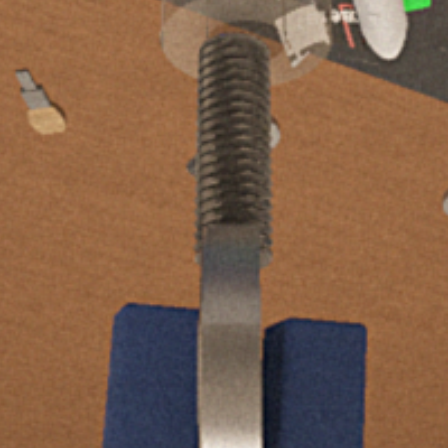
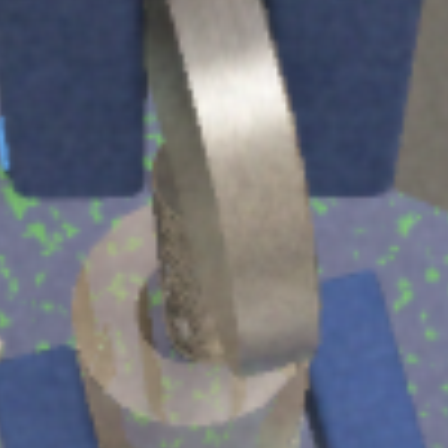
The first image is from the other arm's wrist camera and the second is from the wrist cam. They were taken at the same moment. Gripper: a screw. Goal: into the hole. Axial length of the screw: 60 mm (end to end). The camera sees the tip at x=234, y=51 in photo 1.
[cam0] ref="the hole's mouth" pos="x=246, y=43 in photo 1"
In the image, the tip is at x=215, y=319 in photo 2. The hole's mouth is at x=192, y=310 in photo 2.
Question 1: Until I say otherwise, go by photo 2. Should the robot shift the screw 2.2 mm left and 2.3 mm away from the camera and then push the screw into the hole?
Yes. It's already straight, so go ahead.
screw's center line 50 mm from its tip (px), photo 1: x=233, y=423
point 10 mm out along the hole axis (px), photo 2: x=190, y=267
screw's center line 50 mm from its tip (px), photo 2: x=207, y=38
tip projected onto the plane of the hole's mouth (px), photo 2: x=215, y=331
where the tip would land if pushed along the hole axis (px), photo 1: x=234, y=32
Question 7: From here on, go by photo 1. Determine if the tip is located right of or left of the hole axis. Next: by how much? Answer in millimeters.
left, 1.7 mm
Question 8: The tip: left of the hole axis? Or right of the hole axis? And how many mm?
left, 1.7 mm
